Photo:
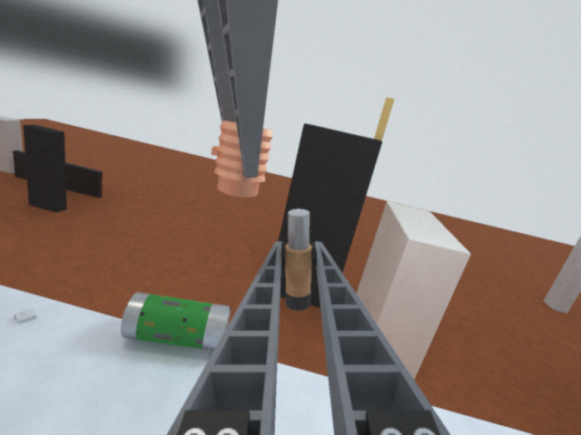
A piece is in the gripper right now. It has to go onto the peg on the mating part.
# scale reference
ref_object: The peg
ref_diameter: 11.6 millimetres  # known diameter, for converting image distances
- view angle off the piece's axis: 77°
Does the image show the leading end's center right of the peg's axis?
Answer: no
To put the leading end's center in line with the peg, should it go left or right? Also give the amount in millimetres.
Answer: 32.7 mm right
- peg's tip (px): (298, 212)
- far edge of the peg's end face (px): (297, 209)
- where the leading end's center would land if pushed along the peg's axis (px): (238, 210)
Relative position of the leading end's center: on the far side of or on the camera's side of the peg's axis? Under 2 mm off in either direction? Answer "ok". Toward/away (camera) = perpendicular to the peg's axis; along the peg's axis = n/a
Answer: far side
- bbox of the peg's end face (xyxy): [288, 209, 309, 216]
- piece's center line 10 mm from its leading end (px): (240, 173)
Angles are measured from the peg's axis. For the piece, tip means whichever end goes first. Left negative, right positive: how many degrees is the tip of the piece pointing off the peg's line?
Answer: -12°
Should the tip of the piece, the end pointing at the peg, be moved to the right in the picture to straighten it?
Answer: Yes
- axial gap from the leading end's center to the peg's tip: 10.8 mm
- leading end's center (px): (237, 191)
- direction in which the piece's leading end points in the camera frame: [-0.20, 0.94, 0.28]
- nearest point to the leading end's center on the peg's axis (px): (299, 193)
